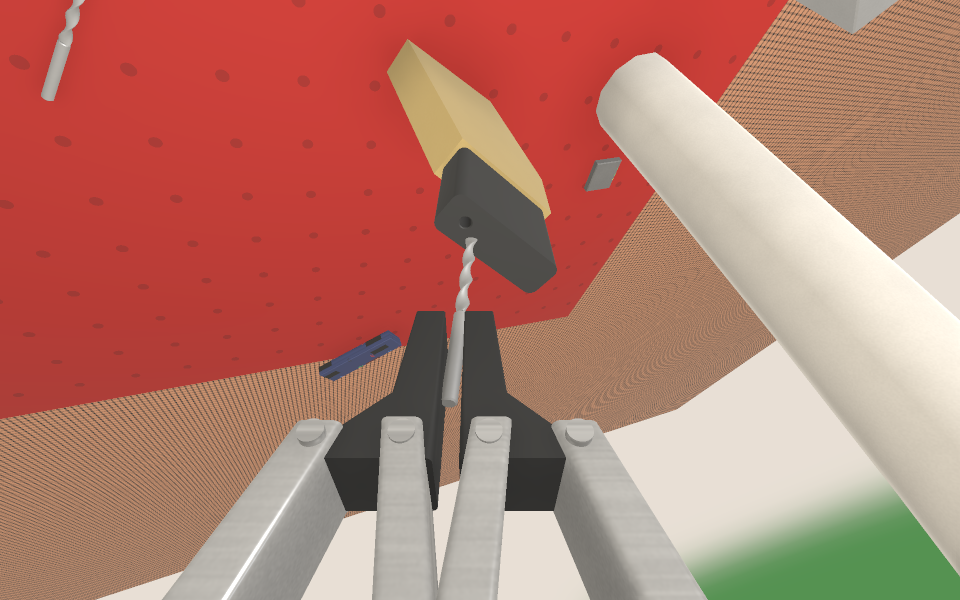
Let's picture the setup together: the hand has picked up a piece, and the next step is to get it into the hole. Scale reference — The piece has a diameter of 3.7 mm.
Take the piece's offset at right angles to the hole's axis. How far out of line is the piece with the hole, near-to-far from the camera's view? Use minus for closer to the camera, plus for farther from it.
+0.9 mm

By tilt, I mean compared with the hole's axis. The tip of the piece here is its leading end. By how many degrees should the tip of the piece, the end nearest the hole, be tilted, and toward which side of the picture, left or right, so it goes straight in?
4° to the left

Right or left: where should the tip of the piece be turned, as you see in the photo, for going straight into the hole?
left

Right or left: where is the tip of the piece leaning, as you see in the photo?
right

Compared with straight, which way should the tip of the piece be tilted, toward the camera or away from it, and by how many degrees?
Away from the camera, 6°

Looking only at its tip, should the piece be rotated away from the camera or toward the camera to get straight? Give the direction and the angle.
Away from the camera, 6°

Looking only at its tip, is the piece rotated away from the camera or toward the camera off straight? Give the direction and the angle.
Toward the camera, 6°

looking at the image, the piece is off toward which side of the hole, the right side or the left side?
the right side

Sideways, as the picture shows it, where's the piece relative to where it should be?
Too far right
